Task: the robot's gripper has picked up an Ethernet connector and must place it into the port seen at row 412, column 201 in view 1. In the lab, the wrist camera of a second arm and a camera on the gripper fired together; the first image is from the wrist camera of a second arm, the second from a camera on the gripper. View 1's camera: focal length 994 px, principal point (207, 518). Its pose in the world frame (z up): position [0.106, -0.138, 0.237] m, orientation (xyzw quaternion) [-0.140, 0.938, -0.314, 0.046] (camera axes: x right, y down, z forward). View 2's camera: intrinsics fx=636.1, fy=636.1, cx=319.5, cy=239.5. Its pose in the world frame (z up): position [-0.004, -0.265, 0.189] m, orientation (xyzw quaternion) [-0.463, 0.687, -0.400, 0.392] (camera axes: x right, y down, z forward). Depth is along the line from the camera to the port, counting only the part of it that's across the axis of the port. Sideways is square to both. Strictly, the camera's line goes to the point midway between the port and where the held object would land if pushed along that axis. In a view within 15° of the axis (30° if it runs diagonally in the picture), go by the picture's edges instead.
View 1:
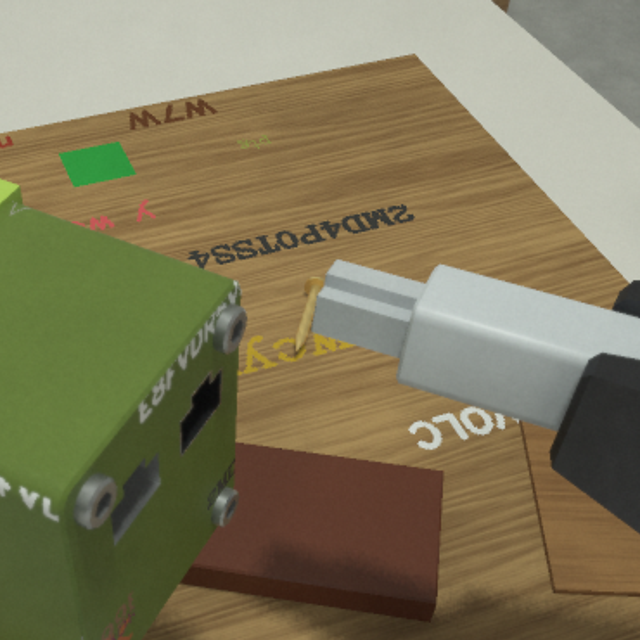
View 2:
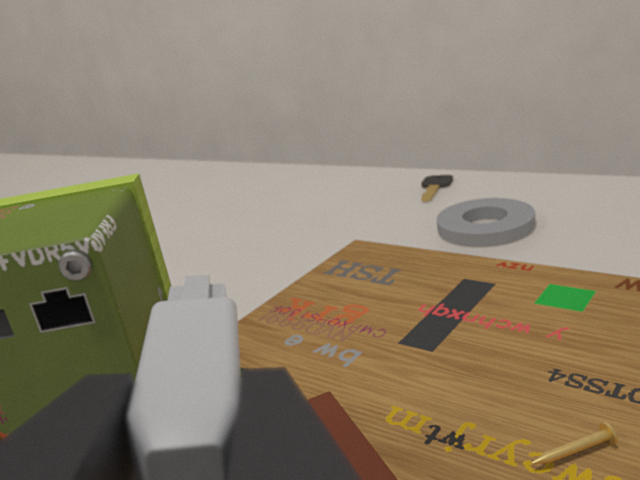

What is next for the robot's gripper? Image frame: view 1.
Tilt the Ethernet connector's rear end 3° down in the image and 3° toward the camera, pivoting on its leading end. Roll it 9° counterclockwise, as seen from its rear end. Move the Ethernet connector 22.7 mm down in the image and 22.0 mm toward the camera. Then slide it straight in.
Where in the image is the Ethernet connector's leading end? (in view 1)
(325, 296)
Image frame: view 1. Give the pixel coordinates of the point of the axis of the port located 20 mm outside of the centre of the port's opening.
(327, 462)
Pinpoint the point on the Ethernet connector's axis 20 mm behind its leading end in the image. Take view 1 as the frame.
(447, 331)
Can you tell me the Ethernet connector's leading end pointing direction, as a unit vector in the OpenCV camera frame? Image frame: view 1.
[-0.91, -0.33, 0.25]
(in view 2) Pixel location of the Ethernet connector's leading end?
(199, 298)
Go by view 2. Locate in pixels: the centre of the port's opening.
(62, 313)
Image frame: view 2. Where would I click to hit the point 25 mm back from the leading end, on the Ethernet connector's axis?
(194, 359)
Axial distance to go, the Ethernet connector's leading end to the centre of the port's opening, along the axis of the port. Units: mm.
5.3 mm
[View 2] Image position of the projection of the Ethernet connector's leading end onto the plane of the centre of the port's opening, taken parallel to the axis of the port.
(201, 287)
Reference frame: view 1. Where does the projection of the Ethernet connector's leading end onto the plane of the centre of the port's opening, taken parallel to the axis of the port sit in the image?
(295, 286)
